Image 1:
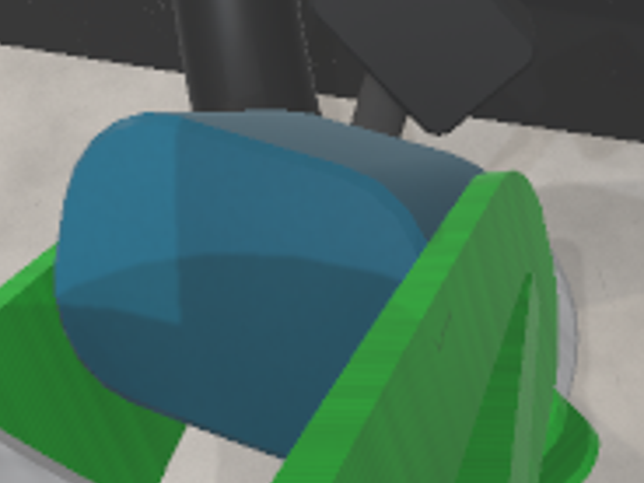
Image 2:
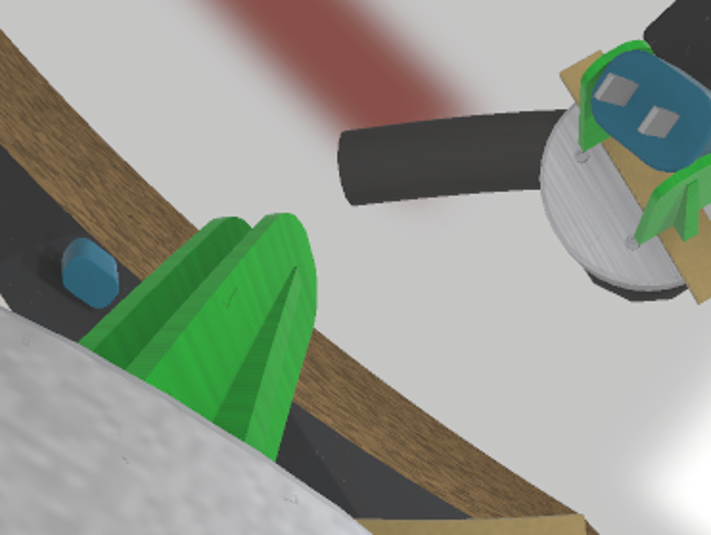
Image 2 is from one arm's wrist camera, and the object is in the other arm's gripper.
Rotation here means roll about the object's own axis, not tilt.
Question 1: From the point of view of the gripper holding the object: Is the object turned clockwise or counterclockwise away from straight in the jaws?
clockwise

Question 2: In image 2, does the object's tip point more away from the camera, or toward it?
toward
